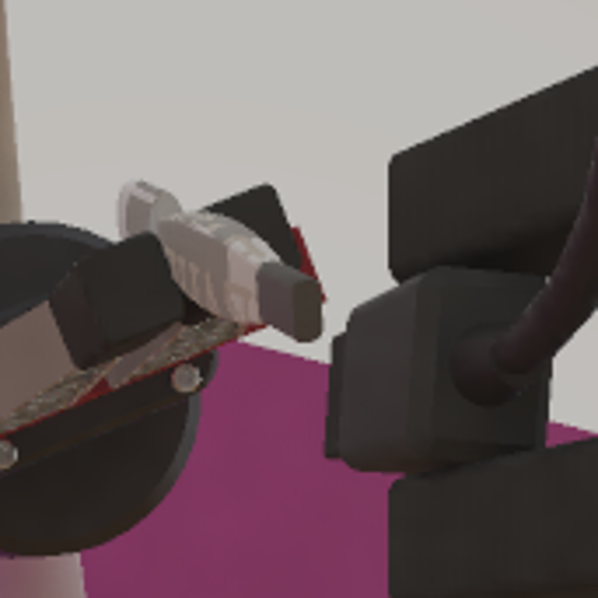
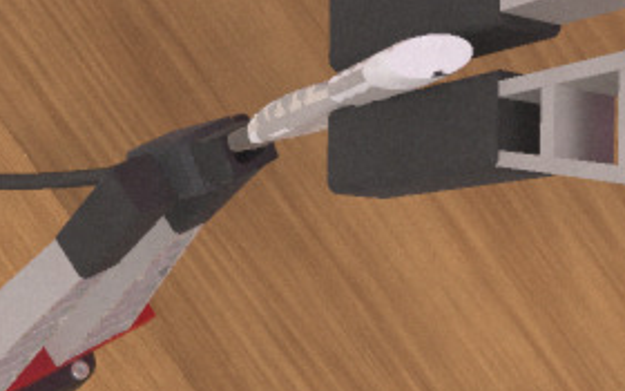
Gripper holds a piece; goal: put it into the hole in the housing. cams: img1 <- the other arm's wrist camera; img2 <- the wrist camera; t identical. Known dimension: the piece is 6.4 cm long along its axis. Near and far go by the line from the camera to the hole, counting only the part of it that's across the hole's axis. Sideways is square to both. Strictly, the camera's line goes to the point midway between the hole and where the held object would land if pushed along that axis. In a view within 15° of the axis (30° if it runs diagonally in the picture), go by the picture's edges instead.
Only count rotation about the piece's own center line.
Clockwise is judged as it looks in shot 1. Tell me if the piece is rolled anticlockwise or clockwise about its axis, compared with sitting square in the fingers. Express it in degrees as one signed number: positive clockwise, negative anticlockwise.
+12
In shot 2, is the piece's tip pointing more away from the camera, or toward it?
away
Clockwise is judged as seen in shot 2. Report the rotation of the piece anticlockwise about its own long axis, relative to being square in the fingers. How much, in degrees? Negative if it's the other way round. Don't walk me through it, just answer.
+12
